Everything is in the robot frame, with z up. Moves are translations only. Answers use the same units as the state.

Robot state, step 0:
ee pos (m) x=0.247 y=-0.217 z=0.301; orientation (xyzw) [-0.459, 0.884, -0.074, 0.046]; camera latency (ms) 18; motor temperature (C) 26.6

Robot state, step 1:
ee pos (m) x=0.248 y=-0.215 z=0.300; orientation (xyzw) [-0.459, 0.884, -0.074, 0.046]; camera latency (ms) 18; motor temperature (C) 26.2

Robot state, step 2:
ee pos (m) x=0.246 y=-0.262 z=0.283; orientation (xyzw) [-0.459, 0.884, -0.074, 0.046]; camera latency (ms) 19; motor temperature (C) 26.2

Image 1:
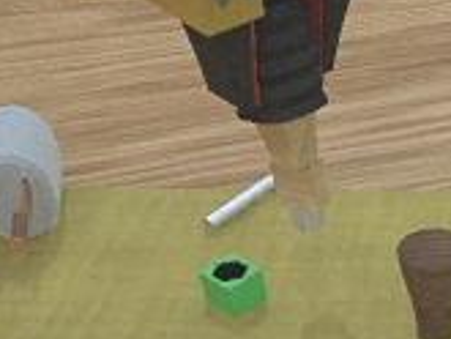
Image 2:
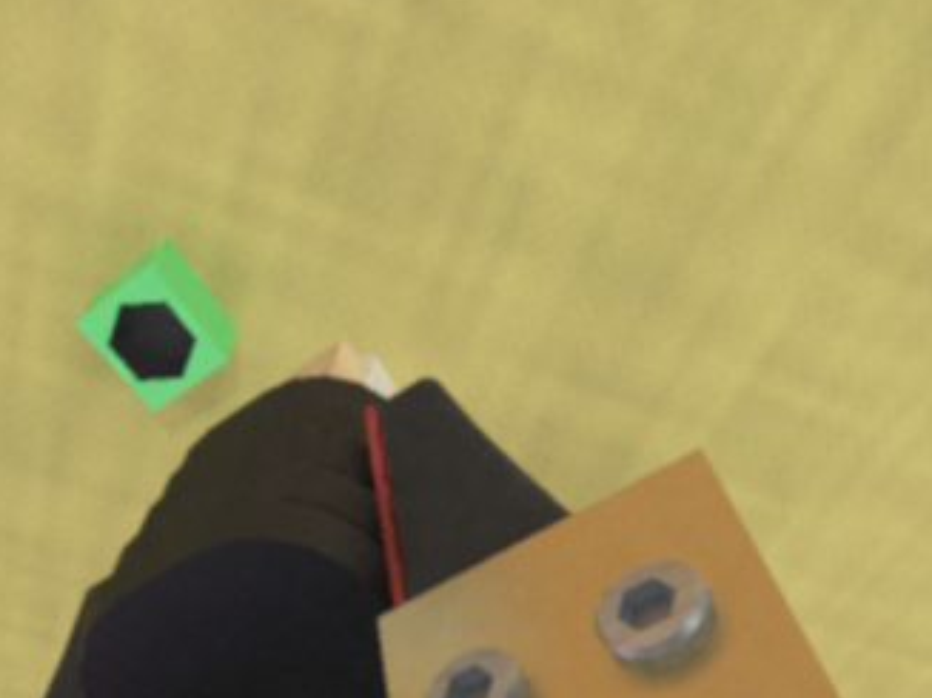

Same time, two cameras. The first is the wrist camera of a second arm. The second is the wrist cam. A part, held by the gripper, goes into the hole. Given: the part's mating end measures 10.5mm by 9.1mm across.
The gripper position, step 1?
x=0.248 y=-0.215 z=0.300
